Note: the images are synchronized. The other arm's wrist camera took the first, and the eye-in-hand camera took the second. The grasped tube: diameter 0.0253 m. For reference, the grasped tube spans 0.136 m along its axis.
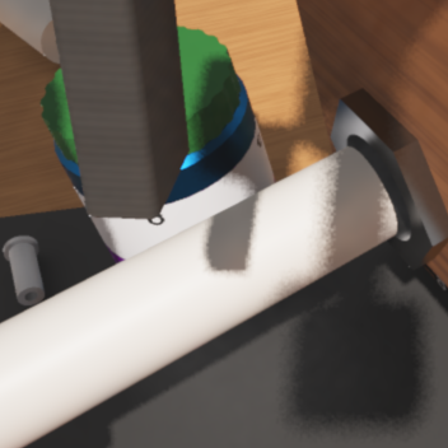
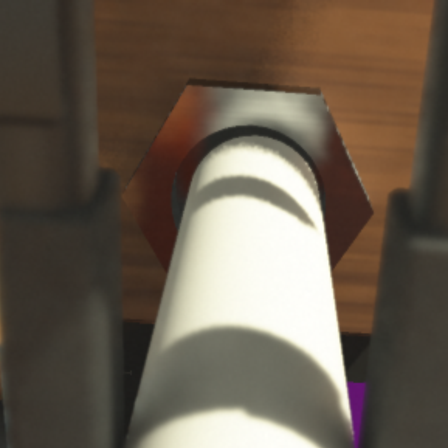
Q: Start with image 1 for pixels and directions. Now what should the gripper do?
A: It's lined up and straight, so slide it straight in.
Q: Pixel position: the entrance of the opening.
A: x=377, y=187
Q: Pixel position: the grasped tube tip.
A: x=369, y=191
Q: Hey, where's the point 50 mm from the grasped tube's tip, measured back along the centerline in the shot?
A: x=184, y=291
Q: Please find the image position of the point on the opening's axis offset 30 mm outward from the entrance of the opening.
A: x=272, y=244
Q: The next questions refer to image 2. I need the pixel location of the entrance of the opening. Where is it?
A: x=248, y=204
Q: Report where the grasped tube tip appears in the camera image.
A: x=254, y=202
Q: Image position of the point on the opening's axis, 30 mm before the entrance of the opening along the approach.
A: x=245, y=256
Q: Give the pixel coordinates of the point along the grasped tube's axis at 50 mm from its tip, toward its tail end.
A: x=249, y=298
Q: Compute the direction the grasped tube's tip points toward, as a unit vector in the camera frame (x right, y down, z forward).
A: [-0.03, -0.52, 0.86]
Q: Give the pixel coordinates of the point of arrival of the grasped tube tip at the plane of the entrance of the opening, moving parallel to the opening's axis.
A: x=254, y=198
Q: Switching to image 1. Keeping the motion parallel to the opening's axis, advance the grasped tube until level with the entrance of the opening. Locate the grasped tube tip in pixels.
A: x=379, y=186
